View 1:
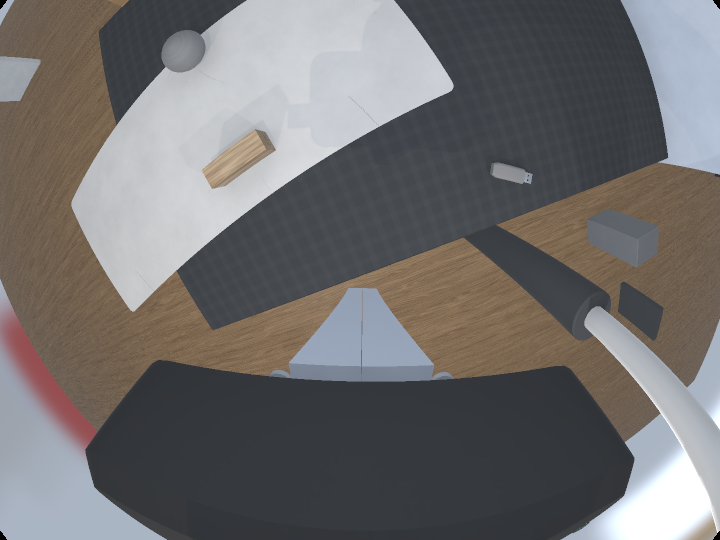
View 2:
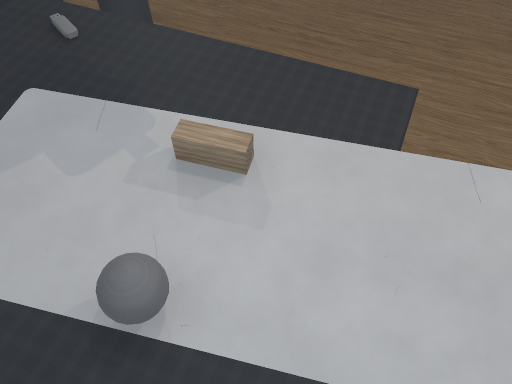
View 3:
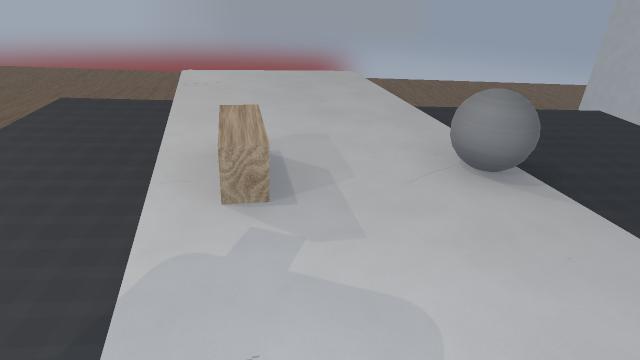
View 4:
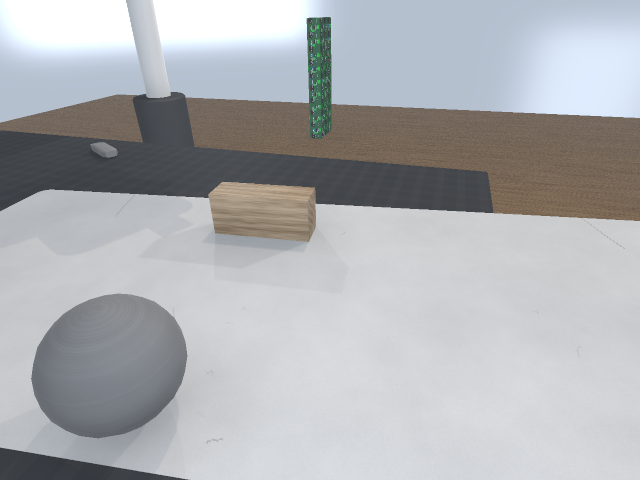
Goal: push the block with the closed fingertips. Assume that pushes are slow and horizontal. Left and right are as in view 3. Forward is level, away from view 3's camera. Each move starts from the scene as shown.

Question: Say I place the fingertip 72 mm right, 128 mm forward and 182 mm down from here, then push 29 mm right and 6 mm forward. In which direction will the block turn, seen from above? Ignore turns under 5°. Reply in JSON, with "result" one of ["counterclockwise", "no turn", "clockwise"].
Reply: {"result": "clockwise"}

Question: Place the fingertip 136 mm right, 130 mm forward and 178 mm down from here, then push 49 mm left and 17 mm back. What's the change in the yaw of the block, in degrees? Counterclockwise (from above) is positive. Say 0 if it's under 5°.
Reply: 55

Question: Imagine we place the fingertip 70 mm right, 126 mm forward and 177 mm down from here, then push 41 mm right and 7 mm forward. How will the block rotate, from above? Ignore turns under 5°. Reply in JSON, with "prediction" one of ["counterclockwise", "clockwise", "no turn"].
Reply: {"prediction": "clockwise"}

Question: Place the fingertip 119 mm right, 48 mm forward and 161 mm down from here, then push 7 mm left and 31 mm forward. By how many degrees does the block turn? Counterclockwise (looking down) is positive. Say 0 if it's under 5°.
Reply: 0

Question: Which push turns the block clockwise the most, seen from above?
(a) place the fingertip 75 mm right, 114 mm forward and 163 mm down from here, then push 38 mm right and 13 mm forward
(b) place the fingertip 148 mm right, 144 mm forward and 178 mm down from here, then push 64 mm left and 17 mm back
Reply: (a)
